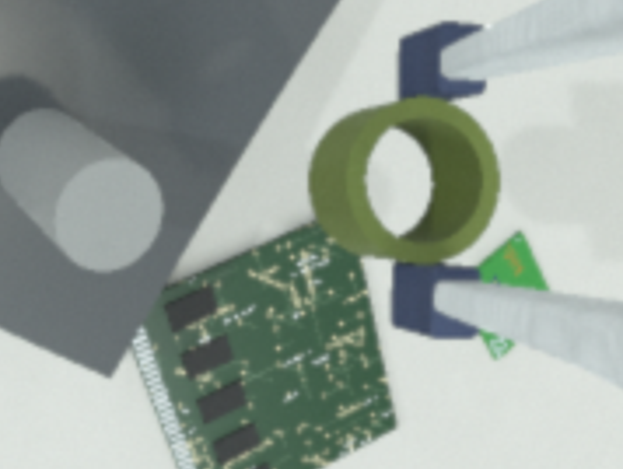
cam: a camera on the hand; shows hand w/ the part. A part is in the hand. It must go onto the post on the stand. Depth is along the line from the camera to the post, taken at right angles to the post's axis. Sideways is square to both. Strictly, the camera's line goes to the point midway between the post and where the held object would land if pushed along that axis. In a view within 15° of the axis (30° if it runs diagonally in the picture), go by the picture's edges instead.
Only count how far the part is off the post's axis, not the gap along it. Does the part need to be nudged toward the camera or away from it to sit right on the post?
Toward it
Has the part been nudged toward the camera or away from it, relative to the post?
Away from it
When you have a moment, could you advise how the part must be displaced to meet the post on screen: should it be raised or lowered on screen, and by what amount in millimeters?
Lowered, 27.8 mm
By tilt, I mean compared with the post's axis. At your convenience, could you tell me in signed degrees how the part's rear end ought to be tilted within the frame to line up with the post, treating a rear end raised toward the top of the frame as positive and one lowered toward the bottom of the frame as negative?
-7°
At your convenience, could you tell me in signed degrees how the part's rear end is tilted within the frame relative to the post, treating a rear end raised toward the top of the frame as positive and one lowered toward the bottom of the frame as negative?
+7°
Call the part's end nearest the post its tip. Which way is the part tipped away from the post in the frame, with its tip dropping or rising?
dropping
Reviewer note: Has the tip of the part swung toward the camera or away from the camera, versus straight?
The tip has swung 21° away from the camera.
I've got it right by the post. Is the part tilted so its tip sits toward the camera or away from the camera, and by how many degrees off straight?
Tip away from the camera, 21°
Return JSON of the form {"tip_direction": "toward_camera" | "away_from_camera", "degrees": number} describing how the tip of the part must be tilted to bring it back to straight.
{"tip_direction": "toward_camera", "degrees": 21}
